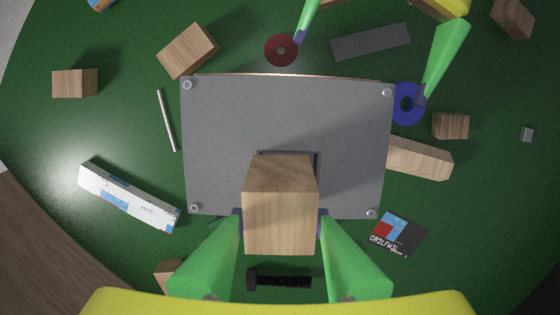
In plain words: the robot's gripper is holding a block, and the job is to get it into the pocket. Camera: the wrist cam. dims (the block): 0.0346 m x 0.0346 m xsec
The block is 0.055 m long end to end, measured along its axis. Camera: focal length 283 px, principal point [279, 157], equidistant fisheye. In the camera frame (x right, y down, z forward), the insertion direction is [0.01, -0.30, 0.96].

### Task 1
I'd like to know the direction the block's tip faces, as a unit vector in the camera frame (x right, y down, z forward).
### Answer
[0.01, -0.31, 0.95]

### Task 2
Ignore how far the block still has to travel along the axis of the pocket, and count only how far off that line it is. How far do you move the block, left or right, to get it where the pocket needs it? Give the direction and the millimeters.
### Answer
4.6 mm right

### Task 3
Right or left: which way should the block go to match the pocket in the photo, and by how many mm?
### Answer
Right, 4.6 mm

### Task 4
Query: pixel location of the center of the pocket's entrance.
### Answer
[287, 180]

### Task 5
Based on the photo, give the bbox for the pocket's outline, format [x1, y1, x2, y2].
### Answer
[259, 152, 318, 206]

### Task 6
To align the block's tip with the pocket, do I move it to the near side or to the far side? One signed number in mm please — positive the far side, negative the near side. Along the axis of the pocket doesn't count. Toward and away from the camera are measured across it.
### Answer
+0.8

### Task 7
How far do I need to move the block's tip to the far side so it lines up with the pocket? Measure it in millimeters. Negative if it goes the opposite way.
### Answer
+0.8

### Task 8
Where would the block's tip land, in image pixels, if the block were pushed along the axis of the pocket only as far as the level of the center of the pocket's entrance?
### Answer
[280, 179]

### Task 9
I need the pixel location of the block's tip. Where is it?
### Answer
[280, 180]

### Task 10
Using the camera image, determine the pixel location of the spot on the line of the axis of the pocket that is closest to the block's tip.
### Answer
[287, 181]

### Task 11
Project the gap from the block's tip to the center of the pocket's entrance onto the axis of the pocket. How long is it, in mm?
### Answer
0.5 mm

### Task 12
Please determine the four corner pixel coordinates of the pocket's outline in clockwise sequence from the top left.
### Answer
[259, 152], [318, 154], [314, 206], [259, 205]

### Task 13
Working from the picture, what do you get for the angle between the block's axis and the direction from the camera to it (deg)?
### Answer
23°
